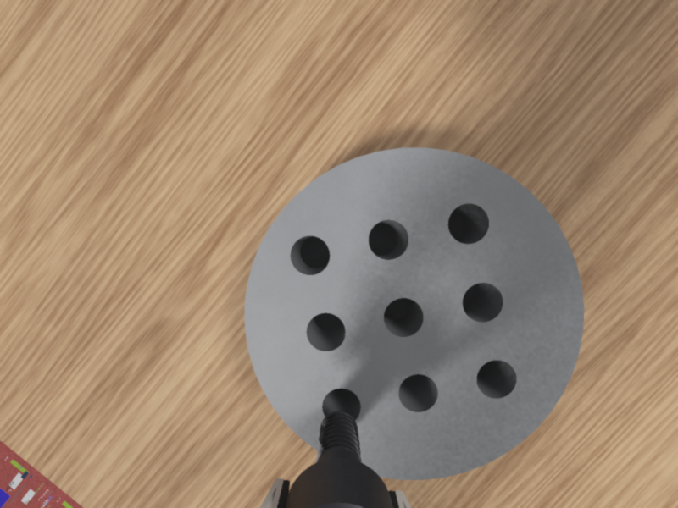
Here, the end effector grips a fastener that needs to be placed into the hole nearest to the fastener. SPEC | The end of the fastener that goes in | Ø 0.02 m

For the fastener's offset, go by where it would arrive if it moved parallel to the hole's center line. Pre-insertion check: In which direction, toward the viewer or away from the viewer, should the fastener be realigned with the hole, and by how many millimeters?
Toward the viewer, 6.4 mm
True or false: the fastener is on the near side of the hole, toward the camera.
False
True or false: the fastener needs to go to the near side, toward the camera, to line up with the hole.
True
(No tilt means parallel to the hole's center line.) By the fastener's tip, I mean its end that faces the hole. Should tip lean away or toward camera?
toward
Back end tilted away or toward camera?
toward
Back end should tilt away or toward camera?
away
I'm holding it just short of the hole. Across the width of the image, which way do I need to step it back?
To the right.
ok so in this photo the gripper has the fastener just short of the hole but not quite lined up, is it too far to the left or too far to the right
too far to the left
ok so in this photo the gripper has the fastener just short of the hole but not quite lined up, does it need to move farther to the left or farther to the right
farther to the right
